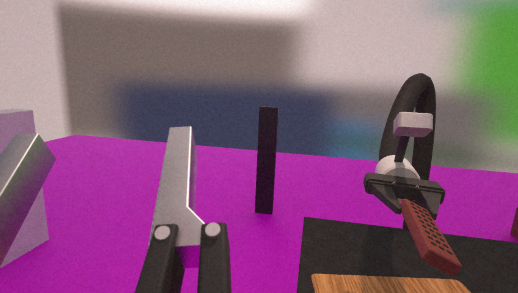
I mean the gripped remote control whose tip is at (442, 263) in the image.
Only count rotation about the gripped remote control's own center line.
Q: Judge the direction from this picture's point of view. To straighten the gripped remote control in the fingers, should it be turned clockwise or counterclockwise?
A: counterclockwise

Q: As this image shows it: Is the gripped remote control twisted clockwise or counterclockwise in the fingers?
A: clockwise
